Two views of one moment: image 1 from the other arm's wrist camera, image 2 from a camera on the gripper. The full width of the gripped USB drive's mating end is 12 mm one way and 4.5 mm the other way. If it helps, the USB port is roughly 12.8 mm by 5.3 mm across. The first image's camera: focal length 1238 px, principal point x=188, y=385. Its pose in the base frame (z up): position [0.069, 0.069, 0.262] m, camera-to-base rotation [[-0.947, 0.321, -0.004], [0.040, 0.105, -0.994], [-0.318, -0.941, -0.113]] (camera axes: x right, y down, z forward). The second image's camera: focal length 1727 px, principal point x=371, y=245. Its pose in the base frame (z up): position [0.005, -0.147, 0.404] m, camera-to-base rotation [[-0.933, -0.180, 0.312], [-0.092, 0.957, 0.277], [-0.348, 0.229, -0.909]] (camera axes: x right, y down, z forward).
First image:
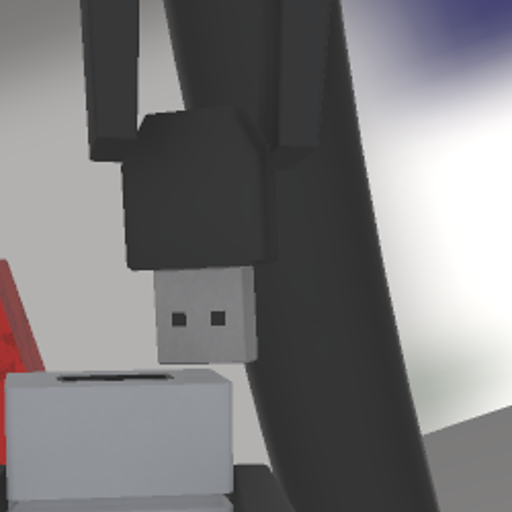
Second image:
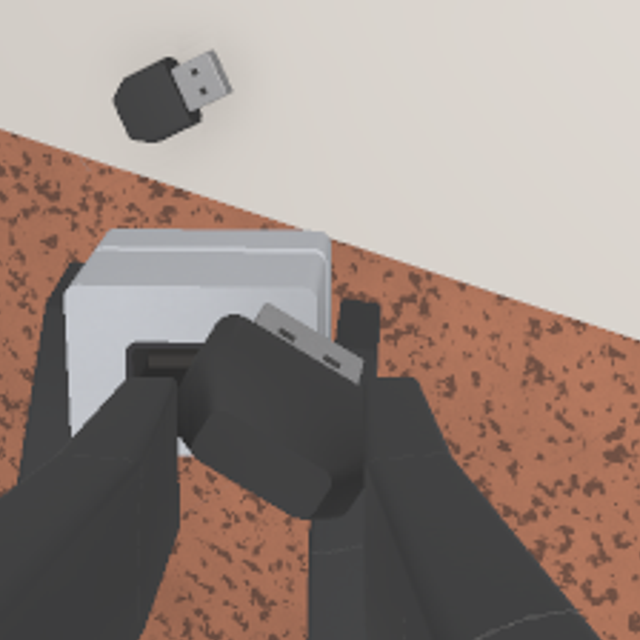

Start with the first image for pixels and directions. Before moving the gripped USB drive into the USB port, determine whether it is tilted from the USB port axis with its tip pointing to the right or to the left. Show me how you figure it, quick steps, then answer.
Tip at x=207, y=362
30 mm back along its center line: x=195, y=121
If it were straight, that would be at x=206, y=121
The difference has a component of 10.6 px to the left
At about 8.06 px/mm, that's 10.6 / 8.06 = 1.3 mm
Its back end leans asin(1.3 / 30) = 2° that way, so its tip points to the right
Answer: right

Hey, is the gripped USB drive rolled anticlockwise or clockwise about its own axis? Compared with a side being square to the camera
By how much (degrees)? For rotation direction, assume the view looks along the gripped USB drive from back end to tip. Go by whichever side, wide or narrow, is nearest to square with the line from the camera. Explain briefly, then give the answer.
Across its tip, its midline runs from x=164, y=362 to x=252, y=361
Square to the camera, that would run from x=160, y=364 to x=255, y=360
So it's rolled about 23° clockwise
Answer: 23° clockwise

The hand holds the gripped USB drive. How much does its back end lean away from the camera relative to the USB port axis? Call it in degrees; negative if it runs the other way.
0

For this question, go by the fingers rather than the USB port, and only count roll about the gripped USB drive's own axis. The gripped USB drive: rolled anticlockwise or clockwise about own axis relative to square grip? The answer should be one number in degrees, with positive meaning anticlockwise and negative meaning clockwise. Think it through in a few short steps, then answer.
Across its tip, its midline runs from x=164, y=362 to x=252, y=361
Square in the fingers, that would run from x=160, y=365 to x=254, y=359
So it's rolled about 31° clockwise
Answer: -31

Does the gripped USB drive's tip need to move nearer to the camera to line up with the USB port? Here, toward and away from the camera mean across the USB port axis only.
yes

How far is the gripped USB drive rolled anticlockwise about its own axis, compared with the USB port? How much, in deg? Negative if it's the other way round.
-31
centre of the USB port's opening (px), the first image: x=114, y=377
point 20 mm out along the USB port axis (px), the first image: x=112, y=213
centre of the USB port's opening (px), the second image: x=192, y=372
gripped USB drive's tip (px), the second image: x=304, y=347
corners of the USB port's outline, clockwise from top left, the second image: x=131, y=348, x=252, y=349, x=253, y=396, x=133, y=395
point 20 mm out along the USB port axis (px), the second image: x=163, y=445
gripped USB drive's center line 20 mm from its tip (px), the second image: x=278, y=418
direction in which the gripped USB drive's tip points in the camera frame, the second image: [0.08, -0.27, 0.96]
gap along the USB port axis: 1.4 mm
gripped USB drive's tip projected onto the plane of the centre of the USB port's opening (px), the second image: x=305, y=343
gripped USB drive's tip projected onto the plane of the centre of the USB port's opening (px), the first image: x=207, y=373

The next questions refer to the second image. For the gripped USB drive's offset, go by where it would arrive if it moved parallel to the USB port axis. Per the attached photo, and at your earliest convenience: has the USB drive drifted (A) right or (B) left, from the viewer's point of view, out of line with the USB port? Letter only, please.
A
